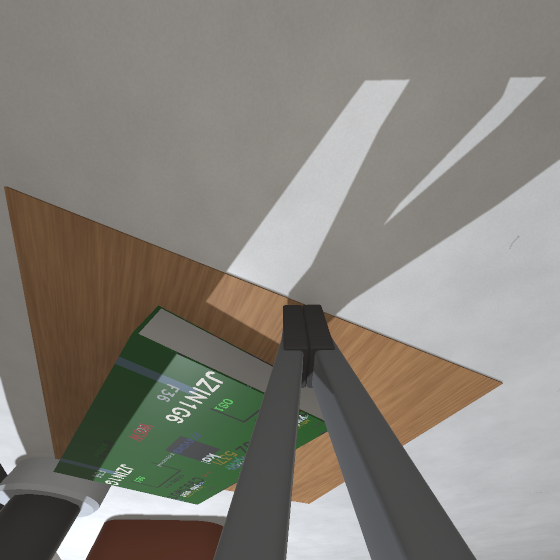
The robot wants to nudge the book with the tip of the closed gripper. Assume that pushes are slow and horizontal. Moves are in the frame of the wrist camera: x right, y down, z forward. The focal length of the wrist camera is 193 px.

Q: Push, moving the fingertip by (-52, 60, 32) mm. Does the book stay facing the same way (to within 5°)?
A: Yes.

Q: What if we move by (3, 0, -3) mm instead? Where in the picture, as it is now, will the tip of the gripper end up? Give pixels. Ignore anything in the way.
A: (308, 325)
